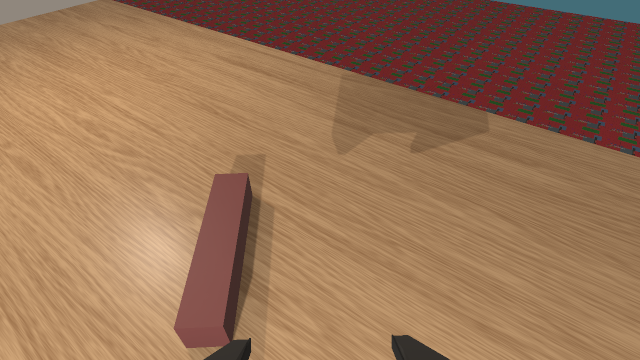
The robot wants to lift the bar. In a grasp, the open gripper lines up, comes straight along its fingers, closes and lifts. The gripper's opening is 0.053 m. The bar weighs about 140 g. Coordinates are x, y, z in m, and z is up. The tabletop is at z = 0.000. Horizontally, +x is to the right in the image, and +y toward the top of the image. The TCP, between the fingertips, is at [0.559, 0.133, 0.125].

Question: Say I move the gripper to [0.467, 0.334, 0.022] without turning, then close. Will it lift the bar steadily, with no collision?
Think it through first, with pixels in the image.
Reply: Open fingertips: [204, 182] and [257, 181]
Their height above the table: 0.022 m
Way in: clear.
The fingers overlap it by 0.018 m from their tips.
Width at the pads: 0.032 m
Once gripped, the pads press on it head-on.
Weight: about 140 g
Center of mass: [222, 246]
The pads can hold that.
Answer: Yes
